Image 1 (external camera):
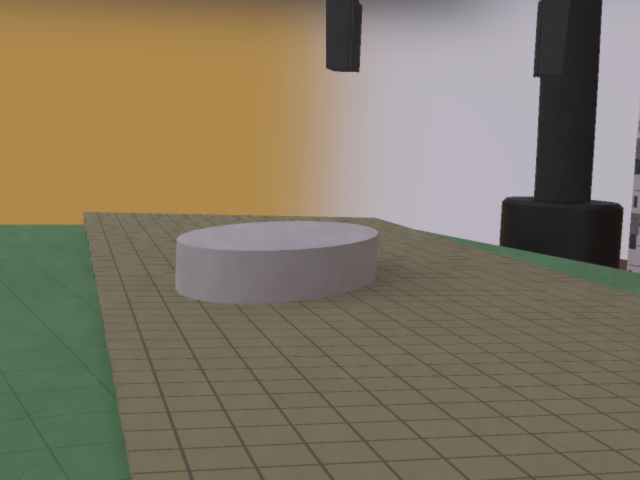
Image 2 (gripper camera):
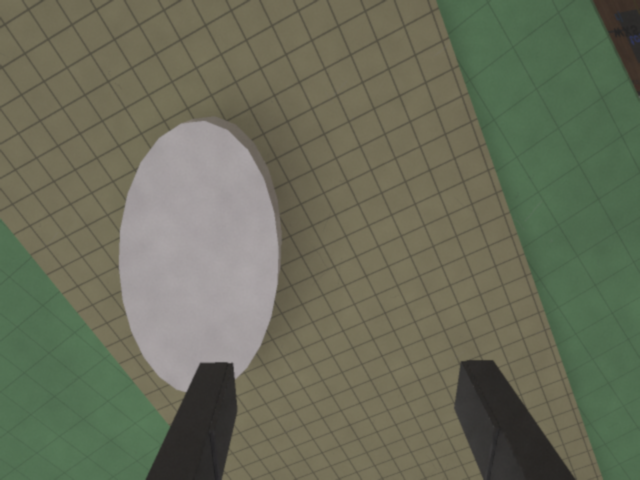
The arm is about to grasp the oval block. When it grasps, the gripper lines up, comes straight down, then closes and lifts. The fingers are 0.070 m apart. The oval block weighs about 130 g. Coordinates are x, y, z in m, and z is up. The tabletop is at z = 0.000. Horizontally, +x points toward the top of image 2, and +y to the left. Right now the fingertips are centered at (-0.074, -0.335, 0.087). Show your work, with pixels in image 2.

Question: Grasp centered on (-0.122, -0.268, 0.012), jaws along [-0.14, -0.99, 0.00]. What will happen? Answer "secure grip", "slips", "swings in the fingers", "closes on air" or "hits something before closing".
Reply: Open fingertips: (136, 354) and (272, 368)
Their height above the table: 0.012 m
Way in: clear.
The fingers overlap it by 0.007 m from their tips.
Width at the pads: 0.053 m
Once gripped, the pads press on it about 20° from head-on.
Weight: about 130 g
Center of mass: (203, 266), 0.053 m horizontally from the middle of where it's gripped
The pads can hold that.
Answer: secure grip
